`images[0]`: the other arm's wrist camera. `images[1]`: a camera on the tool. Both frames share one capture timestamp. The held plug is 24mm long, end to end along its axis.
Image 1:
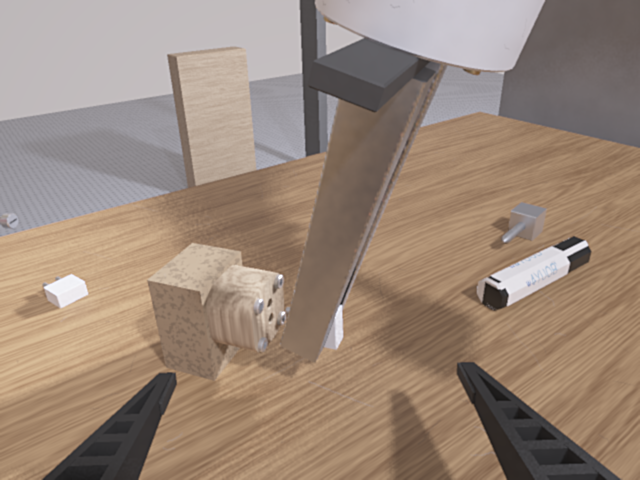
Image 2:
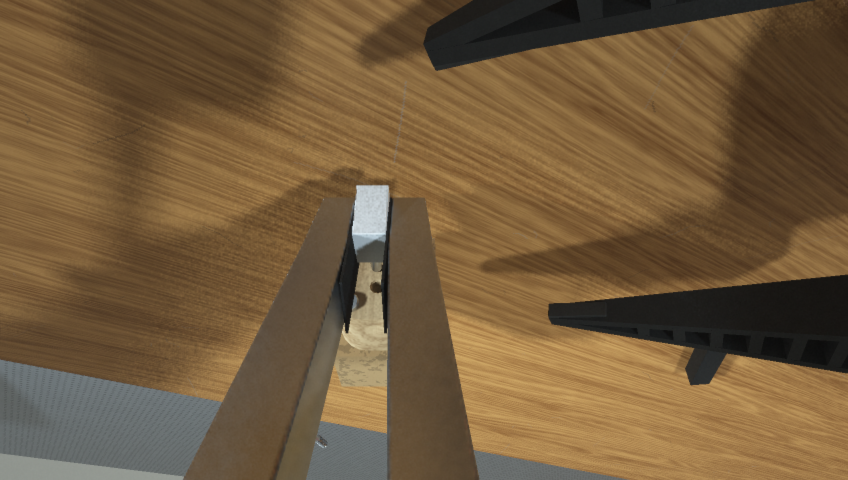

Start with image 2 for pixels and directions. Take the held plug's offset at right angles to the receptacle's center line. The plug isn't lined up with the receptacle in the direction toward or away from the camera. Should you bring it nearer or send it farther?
Nearer
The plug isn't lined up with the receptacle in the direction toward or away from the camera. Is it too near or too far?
Too far
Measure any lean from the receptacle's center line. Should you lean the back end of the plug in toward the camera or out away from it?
away
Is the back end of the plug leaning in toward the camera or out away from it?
toward
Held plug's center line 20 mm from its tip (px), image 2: (372, 217)
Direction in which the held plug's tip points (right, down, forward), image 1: [-0.93, -0.12, 0.35]
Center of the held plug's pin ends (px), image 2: (377, 256)
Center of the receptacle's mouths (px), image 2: (378, 275)
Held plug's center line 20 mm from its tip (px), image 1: (329, 325)
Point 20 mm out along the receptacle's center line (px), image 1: (311, 320)
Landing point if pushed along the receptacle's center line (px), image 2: (379, 271)
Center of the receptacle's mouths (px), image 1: (270, 311)
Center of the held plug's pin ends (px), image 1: (287, 317)
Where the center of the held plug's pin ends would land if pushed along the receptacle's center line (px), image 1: (270, 314)
